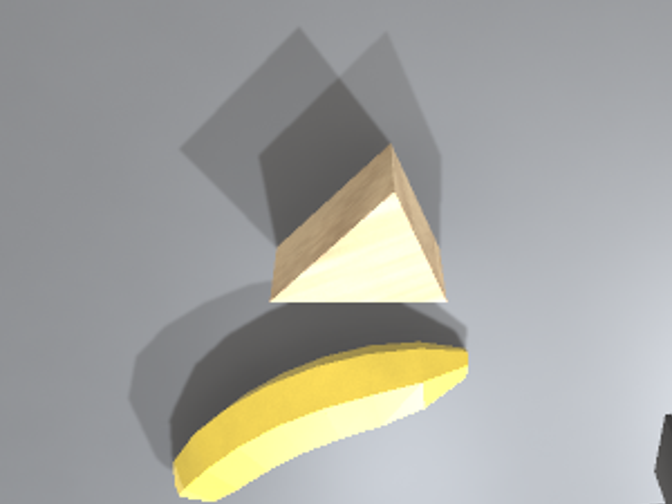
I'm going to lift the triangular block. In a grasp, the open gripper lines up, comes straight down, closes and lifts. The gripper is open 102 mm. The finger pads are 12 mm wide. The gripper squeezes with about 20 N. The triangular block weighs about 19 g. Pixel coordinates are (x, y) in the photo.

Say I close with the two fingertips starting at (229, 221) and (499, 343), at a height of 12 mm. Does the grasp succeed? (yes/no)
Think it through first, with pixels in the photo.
Way in: clear.
The fingers overlap it by 17 mm from their tips.
Width at the pads: 17 mm
Once gripped, the pads press on it about 25° from head-on.
Weight: about 19 g
Center of mass: (369, 239), 19 mm horizontally from the middle of where it's gripped
The pads can hold that.
Answer: yes
